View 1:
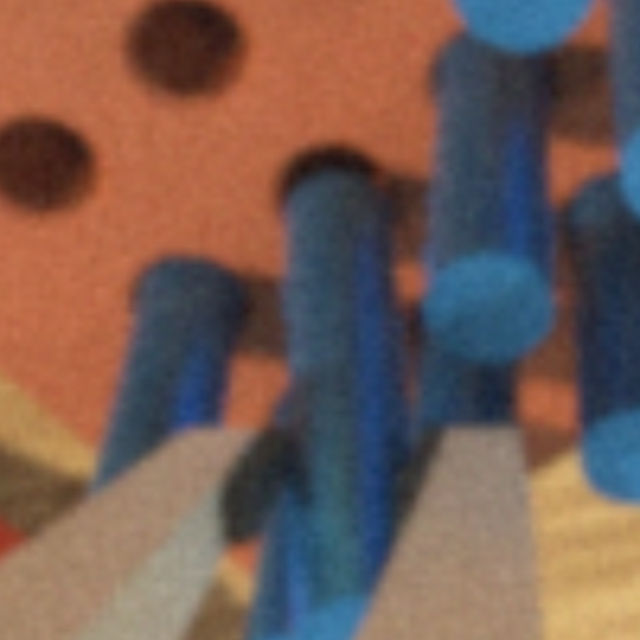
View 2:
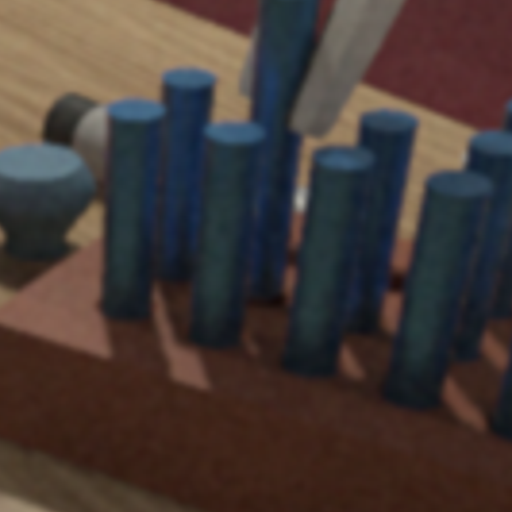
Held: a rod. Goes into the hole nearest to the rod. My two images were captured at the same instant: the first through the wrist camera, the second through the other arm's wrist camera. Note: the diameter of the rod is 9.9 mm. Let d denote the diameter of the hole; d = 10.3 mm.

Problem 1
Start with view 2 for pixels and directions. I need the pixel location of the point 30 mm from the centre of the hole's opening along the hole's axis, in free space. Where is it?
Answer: (281, 134)

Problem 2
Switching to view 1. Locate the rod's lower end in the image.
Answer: (339, 218)

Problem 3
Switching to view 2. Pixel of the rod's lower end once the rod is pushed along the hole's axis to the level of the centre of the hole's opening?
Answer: (258, 294)

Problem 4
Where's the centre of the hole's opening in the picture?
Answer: (262, 293)

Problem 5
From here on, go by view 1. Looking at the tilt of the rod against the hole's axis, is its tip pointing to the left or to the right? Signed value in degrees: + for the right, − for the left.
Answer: -5.7

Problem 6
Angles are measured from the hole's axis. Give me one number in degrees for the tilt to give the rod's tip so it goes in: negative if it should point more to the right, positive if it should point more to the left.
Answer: -5.7°

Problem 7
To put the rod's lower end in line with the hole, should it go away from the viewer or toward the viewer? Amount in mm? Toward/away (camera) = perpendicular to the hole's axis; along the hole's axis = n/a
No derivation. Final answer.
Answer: 0.9 mm toward

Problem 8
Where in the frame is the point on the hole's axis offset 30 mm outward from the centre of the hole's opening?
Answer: (312, 388)

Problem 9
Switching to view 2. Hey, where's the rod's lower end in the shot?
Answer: (259, 284)

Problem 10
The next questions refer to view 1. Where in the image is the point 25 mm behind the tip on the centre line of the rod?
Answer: (348, 390)

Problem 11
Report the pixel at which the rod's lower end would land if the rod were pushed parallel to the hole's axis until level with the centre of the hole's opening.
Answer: (340, 206)

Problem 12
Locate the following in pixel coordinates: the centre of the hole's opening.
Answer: (336, 197)

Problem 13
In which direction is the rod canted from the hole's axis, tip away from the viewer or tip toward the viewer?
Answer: toward

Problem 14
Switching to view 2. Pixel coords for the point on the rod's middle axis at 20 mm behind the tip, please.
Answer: (270, 185)
